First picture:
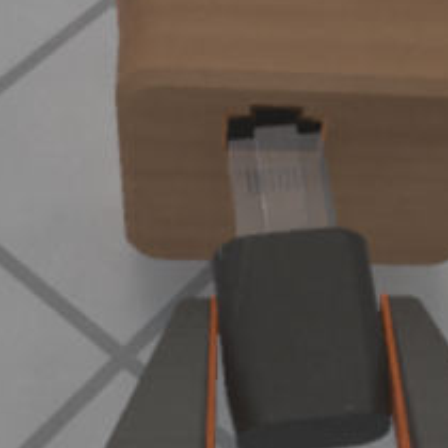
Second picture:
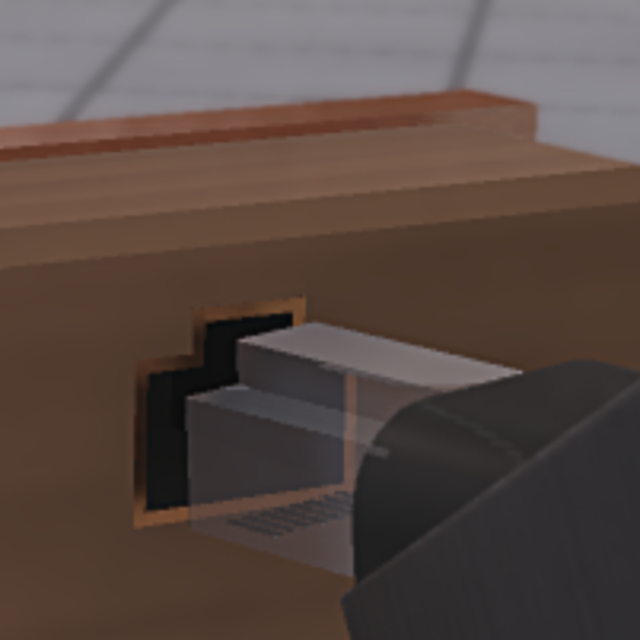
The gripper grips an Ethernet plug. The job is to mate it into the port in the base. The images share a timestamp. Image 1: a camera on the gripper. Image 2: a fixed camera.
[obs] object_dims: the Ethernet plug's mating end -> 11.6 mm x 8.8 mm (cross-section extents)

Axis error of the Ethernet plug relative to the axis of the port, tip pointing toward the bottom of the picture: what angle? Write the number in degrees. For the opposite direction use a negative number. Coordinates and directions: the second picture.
2
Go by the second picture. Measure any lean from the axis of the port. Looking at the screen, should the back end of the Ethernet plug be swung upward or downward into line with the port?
downward
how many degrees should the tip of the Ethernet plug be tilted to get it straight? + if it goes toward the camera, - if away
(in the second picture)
-5°
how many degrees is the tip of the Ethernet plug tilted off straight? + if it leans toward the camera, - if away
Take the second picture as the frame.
+5°
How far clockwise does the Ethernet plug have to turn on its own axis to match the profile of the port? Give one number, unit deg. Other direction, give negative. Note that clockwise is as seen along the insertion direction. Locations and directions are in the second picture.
4
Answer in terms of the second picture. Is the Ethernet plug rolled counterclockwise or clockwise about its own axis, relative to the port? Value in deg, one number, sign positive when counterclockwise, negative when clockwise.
4
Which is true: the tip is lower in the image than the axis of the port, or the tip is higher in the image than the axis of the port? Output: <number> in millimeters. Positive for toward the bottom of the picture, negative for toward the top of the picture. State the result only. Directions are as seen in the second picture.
0.0
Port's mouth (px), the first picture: [273, 135]
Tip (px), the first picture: [274, 150]
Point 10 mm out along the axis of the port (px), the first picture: [274, 202]
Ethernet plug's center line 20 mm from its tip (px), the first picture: [294, 290]
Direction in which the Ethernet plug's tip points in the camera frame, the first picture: [-0.13, -0.88, 0.46]
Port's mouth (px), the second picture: [246, 429]
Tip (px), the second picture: [275, 439]
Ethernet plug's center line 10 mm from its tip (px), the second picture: [417, 477]
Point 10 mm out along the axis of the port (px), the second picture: [370, 469]
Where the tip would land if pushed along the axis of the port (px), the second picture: [248, 430]
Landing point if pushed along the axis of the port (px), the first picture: [274, 136]
